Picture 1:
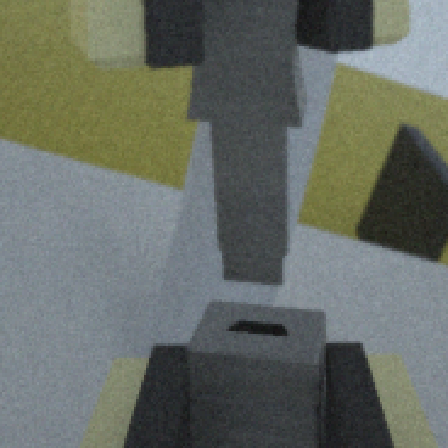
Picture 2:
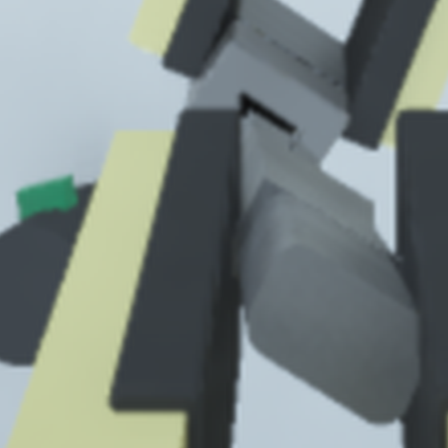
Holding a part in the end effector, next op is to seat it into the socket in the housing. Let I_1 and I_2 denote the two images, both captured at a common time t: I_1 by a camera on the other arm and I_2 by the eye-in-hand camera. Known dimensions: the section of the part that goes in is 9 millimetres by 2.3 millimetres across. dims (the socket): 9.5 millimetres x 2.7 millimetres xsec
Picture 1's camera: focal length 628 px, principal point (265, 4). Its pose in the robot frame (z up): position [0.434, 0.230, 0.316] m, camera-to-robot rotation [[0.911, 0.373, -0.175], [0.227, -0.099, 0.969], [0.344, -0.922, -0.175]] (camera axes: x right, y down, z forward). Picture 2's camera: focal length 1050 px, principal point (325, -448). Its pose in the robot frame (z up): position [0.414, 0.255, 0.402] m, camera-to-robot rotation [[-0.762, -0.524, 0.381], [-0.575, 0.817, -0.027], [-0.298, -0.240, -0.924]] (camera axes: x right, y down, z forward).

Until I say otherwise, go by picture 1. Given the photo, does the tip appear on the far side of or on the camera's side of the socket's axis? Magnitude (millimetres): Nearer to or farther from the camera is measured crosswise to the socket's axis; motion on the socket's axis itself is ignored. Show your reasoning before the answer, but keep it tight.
Picture 1: tip at (254, 277), socket at (259, 327)
Picture 2: tip at (274, 136), socket at (265, 119)
Let g be the gap along the axis, d the offset away from picture 1's camera, and s the offset to the right in picture 1
s ≈ -0.5 mm
In picture 1 it looks 6.7 mm out along the axis: 0.84 g + 0.54 d = 6.7
In picture 2 it looks 1.9 mm out along the axis: 0.45 g + 0.86 d - 0.23 s = 1.9
Solving: g = 10.0 mm, d = -3.2 mm
=> 3.2 mm to the camera's side
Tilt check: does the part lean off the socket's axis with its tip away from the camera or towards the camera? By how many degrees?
18° away
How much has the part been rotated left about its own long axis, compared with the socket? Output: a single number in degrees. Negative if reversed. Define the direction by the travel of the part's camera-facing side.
-3
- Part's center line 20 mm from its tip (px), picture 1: (250, 168)
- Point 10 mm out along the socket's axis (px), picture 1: (257, 266)
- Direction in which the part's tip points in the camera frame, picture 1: [0.02, 0.92, 0.39]
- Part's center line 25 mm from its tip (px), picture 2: (291, 188)
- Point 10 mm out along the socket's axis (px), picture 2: (261, 158)
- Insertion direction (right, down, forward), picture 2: [-0.01, 0.03, 1.00]
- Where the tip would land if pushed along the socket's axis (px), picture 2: (277, 98)
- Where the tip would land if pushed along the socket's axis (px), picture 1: (255, 340)
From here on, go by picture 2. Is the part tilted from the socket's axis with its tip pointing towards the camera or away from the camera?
Away
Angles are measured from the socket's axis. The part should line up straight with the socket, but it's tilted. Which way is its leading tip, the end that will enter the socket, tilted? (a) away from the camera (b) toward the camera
a
